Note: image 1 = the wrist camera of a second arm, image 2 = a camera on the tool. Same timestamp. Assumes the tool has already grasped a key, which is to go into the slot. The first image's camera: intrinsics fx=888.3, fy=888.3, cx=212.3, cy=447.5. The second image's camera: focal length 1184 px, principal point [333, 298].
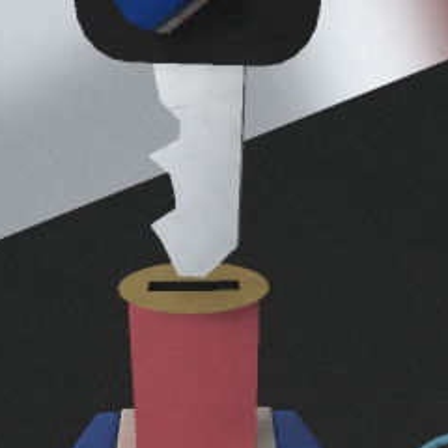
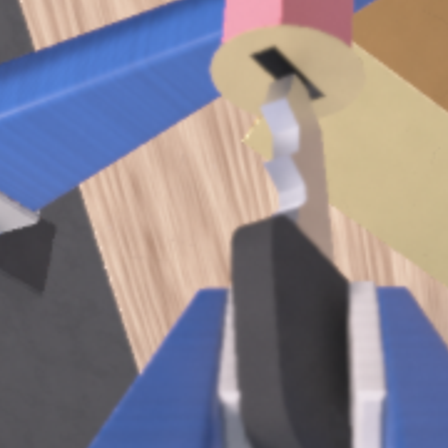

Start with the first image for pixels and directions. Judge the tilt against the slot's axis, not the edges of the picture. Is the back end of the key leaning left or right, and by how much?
Right, 2°
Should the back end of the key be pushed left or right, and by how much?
Left, 2°
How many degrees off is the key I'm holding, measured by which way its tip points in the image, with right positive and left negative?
-2°
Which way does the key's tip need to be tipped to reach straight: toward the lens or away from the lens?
Away from the lens, by 6°.
